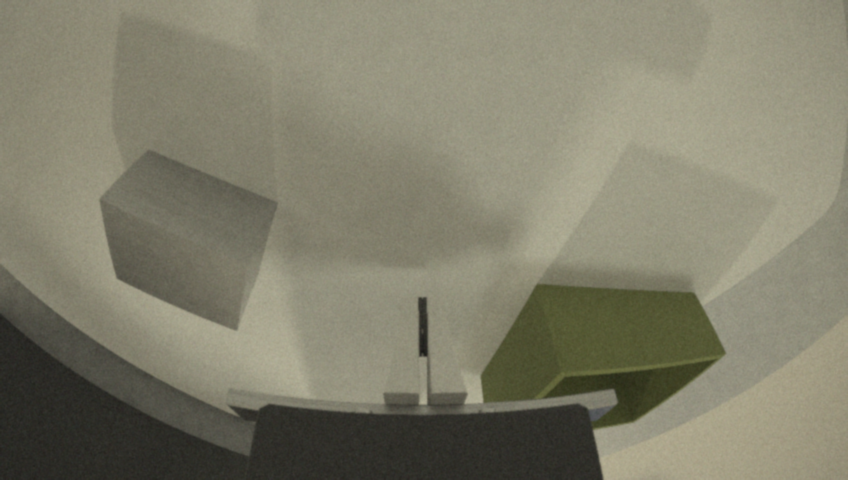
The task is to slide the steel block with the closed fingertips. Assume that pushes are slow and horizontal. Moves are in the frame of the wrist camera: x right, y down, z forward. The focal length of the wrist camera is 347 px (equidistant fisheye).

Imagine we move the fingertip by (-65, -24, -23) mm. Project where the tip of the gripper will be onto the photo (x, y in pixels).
(236, 237)

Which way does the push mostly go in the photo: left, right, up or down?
left

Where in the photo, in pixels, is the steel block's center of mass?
(187, 242)

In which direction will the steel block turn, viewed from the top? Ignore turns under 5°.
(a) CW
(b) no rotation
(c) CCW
c
